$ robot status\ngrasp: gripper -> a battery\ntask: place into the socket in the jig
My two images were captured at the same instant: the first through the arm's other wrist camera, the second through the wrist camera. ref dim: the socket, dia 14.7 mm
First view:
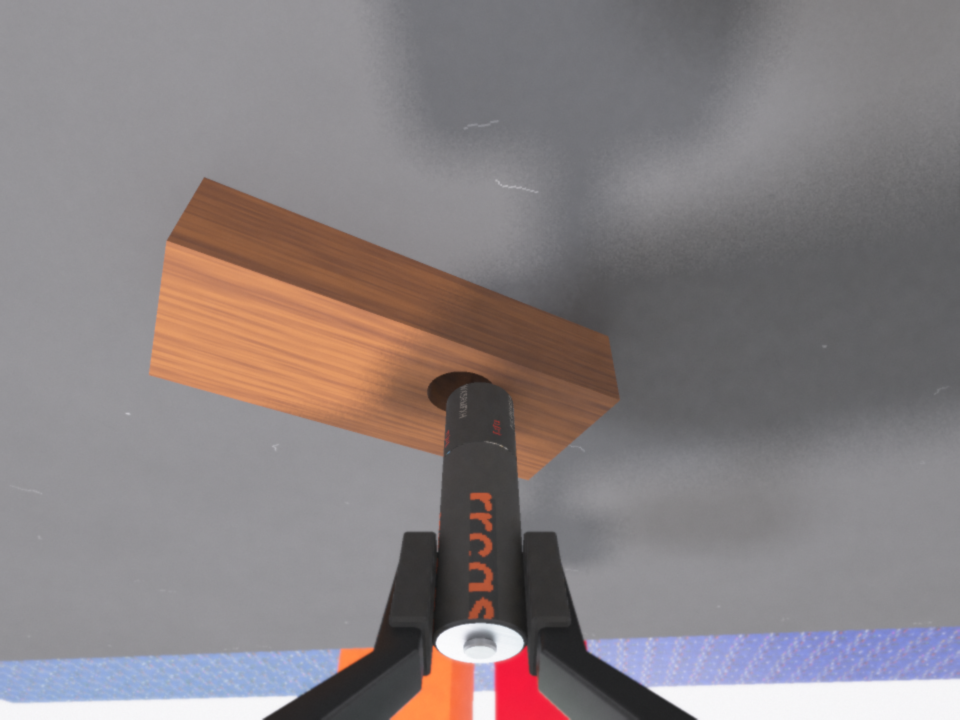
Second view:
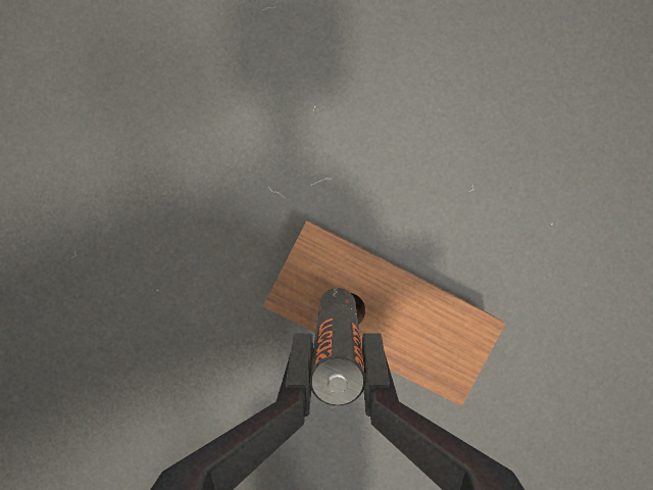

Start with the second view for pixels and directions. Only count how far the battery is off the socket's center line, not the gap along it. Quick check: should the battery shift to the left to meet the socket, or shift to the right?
It should shift to the right.
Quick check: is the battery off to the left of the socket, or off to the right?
It's off to the left.
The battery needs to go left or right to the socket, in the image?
Right
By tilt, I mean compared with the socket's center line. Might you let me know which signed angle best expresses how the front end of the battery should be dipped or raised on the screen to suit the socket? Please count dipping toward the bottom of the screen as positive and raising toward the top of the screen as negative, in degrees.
+8°
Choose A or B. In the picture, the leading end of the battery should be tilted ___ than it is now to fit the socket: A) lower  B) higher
A
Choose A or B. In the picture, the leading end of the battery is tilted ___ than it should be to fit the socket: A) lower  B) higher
B
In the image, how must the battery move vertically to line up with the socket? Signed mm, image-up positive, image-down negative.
-2.7 mm
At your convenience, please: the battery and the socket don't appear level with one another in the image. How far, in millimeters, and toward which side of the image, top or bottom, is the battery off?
Toward the top, 2.7 mm
